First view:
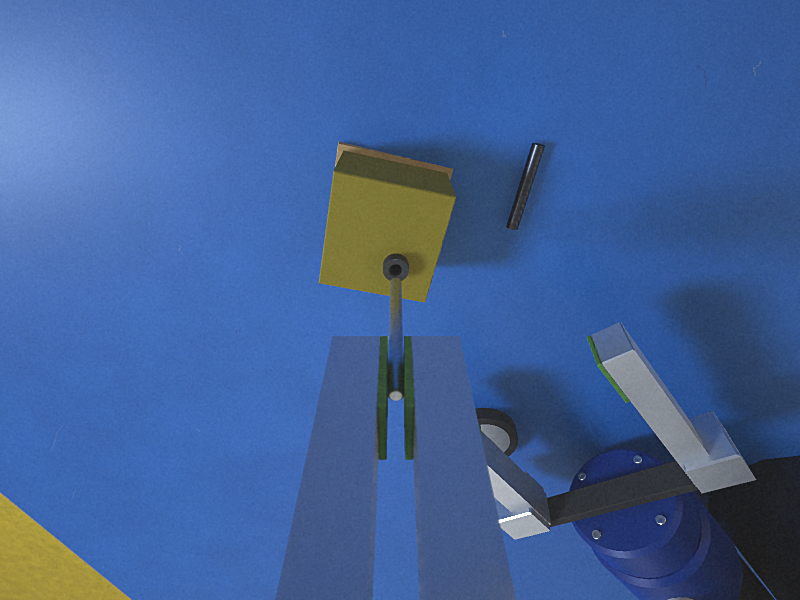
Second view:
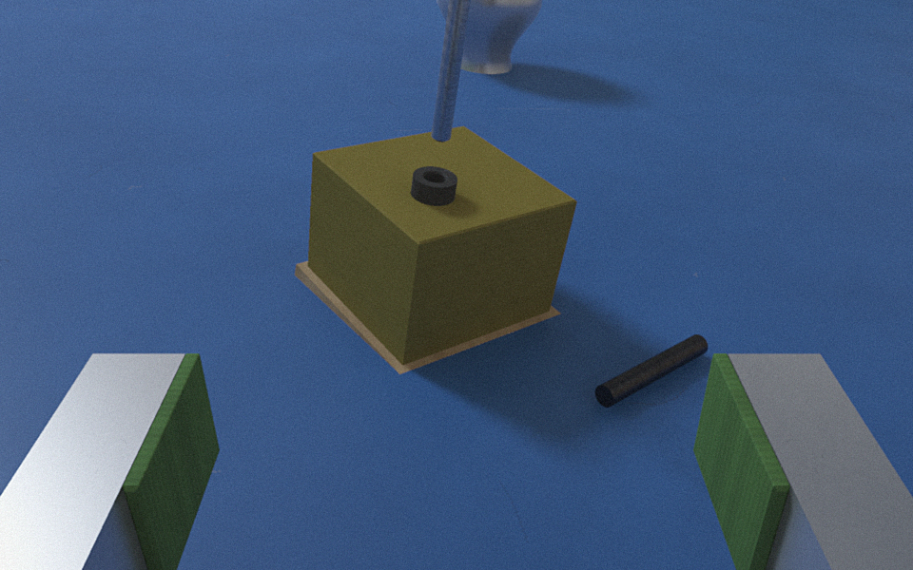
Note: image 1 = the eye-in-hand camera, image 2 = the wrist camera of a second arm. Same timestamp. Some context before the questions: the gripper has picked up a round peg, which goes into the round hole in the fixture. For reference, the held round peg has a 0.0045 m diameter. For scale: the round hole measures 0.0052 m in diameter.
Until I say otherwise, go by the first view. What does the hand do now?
It's lined up and straight, so slide it straight in.
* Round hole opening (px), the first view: (395, 270)
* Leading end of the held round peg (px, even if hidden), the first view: (395, 282)
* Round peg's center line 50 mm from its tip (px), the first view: (395, 366)
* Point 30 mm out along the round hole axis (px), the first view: (395, 310)
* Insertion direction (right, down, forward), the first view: [0.00, -0.52, 0.85]
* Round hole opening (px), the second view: (435, 176)
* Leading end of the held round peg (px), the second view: (440, 139)
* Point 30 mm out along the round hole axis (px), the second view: (452, 53)
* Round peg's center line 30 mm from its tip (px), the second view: (458, 8)
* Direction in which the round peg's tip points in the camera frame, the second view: [-0.14, 0.82, 0.56]
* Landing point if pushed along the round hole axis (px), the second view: (435, 176)
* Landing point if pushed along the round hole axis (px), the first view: (395, 270)
